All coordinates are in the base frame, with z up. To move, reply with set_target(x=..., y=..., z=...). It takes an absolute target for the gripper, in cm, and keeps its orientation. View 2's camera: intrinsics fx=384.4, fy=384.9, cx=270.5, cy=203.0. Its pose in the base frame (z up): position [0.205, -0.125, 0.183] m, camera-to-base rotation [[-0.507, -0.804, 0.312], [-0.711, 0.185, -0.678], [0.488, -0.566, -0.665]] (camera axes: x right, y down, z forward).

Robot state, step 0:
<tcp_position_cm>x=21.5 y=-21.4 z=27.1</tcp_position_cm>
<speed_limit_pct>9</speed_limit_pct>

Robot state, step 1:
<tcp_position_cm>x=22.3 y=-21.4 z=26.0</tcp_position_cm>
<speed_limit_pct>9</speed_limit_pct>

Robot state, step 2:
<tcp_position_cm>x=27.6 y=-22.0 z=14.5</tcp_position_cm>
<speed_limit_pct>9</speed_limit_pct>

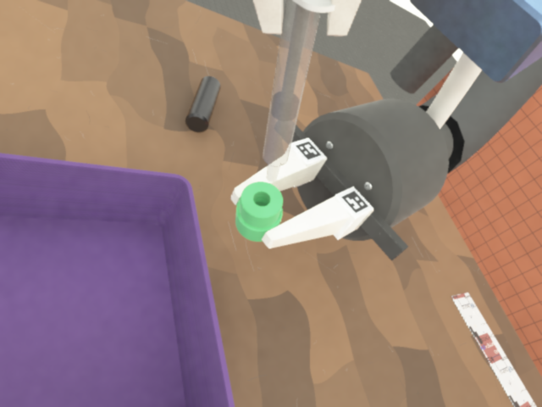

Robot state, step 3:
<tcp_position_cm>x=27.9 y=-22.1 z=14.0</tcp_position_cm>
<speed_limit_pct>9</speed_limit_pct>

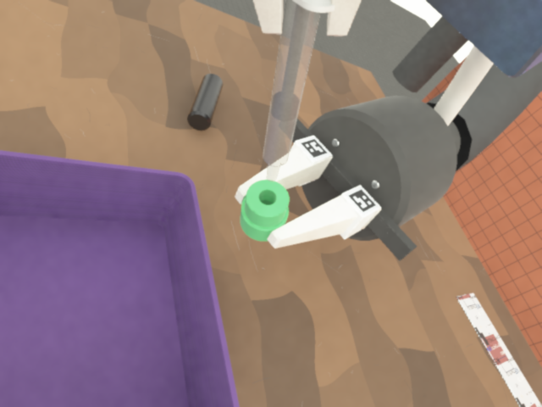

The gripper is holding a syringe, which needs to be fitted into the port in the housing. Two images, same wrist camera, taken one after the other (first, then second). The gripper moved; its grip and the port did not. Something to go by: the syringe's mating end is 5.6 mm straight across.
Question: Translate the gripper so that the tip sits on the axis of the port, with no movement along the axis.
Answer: set_target(x=27.7, y=-21.9, z=13.9)

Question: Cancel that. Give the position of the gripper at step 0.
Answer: x=21.5 y=-21.4 z=27.1
